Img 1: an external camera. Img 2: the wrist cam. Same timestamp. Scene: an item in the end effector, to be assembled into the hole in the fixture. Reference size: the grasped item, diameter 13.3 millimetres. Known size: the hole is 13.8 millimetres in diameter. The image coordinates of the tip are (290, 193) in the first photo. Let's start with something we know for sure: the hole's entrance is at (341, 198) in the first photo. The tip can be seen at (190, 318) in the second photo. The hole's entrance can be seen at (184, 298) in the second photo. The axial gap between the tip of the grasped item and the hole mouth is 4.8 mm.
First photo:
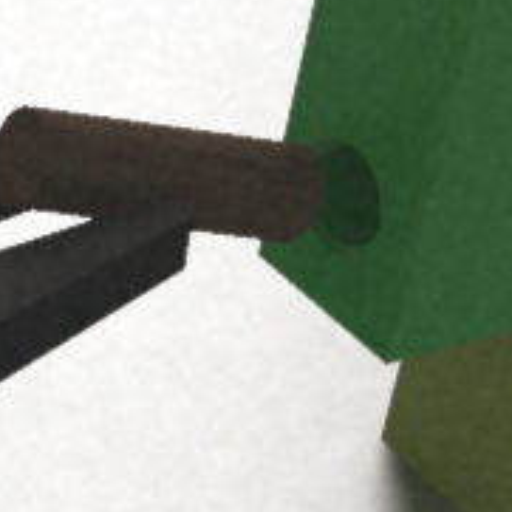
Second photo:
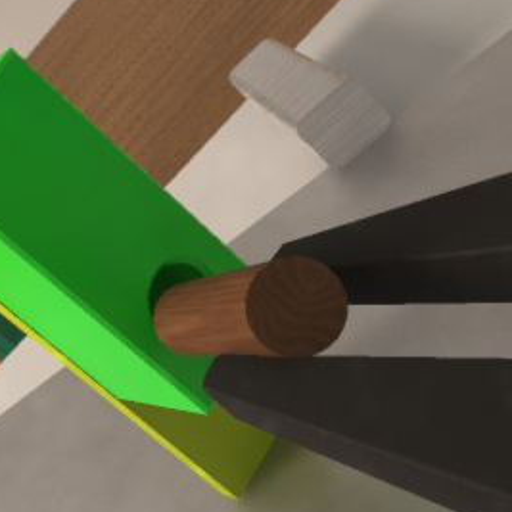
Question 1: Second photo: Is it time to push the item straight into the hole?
No. Tilt the item's tail end 3° toward the bottom of the picture and 18° away from the viewer, pivoting on its tip. Move the item 4 mm toward the top of the picture and 2 mm away from the viewer. Then push it straight in.
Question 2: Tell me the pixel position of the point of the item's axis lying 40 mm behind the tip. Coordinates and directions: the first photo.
(33, 158)
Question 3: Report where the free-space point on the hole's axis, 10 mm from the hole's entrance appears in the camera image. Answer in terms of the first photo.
(277, 214)
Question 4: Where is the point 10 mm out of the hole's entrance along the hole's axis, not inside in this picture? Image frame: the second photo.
(219, 298)
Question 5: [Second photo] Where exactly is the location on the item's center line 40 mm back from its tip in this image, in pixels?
(288, 307)
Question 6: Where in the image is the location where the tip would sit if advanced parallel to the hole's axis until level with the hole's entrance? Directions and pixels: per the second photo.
(174, 318)
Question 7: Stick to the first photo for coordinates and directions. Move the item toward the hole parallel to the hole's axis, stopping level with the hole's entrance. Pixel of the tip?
(320, 185)
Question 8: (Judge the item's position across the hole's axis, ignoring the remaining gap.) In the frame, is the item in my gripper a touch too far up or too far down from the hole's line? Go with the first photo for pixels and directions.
up
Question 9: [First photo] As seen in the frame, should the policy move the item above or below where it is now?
Below
